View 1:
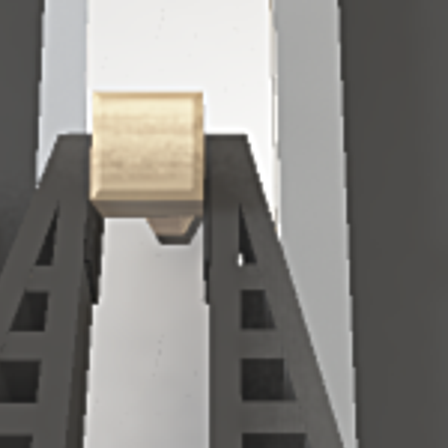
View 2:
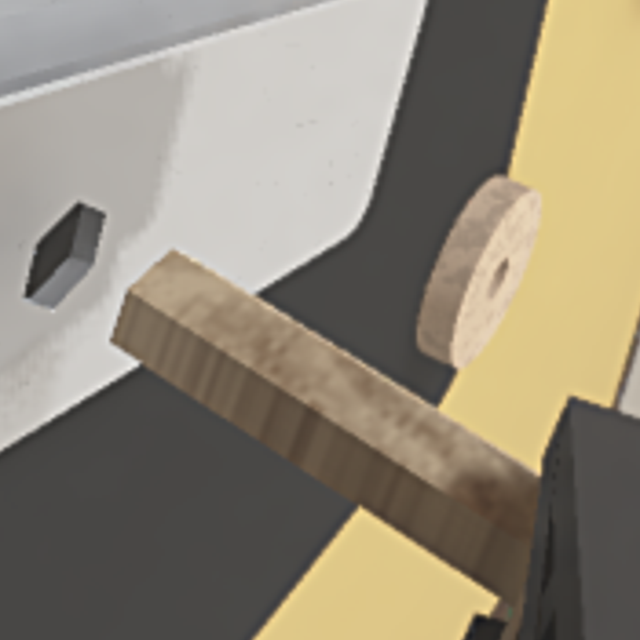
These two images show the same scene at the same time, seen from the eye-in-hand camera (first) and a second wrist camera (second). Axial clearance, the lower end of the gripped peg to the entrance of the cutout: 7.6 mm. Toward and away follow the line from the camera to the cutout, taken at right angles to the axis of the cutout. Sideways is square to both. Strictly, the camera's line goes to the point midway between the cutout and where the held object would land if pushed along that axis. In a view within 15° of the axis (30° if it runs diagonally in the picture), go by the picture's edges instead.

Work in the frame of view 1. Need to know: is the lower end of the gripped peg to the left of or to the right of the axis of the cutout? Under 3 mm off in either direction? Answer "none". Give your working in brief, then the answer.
Tip at (169, 209), cutout at (175, 220)
Gap along the axis ≈ 7.6 mm
Pushed straight in, it lands at (175, 220)
Its miss has a component of 0.5 px right
Scale that way ≈ 6.6 px/mm
Offset = 0.5 / 6.6 = 0.1 mm
So: none
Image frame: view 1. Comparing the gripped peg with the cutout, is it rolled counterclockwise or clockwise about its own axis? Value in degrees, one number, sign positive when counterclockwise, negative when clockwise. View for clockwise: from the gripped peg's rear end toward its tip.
0
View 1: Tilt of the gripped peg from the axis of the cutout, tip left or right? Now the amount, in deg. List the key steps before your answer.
Tip at (169, 209)
30 mm back along its center line: (156, 172)
If it were straight, that would be at (137, 154)
The difference has a component of 19.5 px right
At about 8.23 px/mm, that's 19.5 / 8.23 = 2.4 mm
Its rear end leans asin(2.4 / 30) = 5° that way, so its tip points left
So: Left, 5°
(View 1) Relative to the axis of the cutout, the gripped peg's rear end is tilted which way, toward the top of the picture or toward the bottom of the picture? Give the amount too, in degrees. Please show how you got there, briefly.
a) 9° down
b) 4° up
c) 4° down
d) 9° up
Tip at (169, 209)
30 mm back along its center line: (156, 172)
If it were straight, that would be at (137, 154)
The difference has a component of 18.8 px toward the bottom of the picture
At about 8.03 px/mm, that's 18.8 / 8.03 = 2.3 mm
Its rear end leans asin(2.3 / 30) = 4° that way, so its tip points toward the top of the picture
So: c
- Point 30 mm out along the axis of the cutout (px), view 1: (146, 169)
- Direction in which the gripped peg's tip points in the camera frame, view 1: [0.00, 0.25, 0.97]
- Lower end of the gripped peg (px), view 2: (154, 299)
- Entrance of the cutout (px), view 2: (65, 256)
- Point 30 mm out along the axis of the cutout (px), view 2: (441, 434)
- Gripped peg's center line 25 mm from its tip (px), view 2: (452, 490)
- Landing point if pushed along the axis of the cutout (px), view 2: (64, 257)
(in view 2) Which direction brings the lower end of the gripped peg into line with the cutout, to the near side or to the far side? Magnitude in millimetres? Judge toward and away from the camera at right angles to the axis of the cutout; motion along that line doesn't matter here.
0.0 mm
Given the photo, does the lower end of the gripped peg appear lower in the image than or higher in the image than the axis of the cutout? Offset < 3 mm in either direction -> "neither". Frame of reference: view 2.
neither
